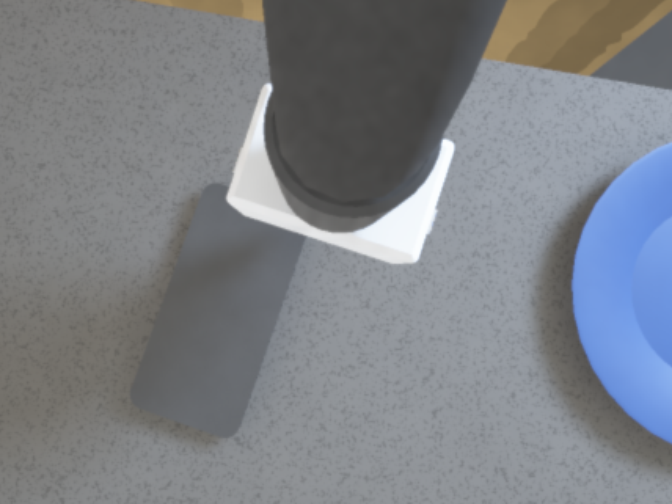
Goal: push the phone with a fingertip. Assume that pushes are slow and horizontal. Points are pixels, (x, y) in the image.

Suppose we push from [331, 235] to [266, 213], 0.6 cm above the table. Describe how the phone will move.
It slides, and turns counterclockwise by about 20° (seen from above).
